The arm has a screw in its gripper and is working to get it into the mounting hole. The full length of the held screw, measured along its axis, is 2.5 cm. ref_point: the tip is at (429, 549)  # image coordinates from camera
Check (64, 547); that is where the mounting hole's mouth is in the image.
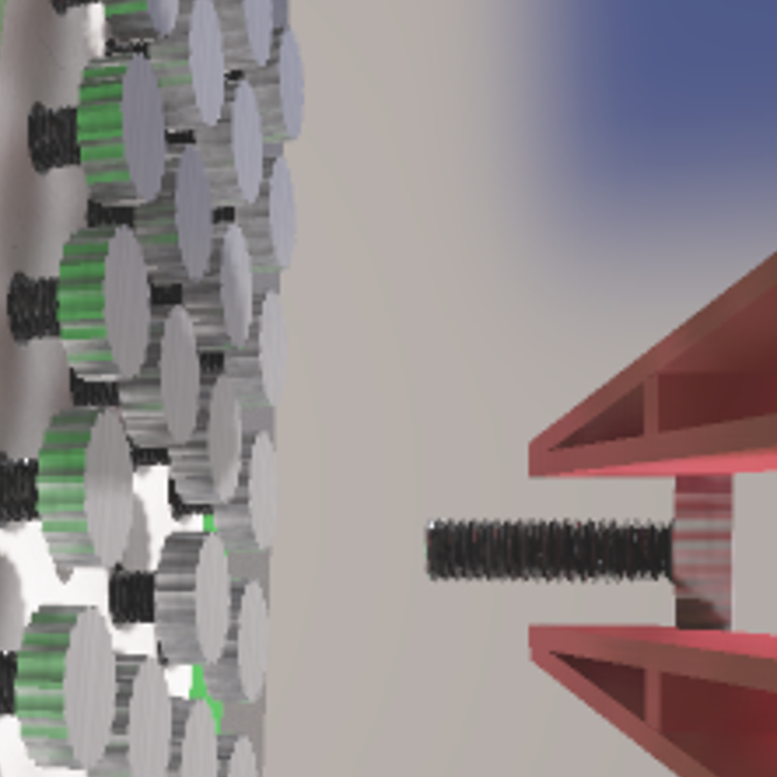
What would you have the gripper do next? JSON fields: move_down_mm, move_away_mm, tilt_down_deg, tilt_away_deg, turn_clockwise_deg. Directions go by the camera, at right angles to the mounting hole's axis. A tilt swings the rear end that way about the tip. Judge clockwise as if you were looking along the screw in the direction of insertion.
{"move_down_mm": -0.1, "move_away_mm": 0.0, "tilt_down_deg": 0, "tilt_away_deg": 0, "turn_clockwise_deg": 0}
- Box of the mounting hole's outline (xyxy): [52, 511, 76, 583]
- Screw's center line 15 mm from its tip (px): (608, 551)

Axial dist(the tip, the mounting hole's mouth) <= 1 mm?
No
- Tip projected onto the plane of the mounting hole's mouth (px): (64, 548)
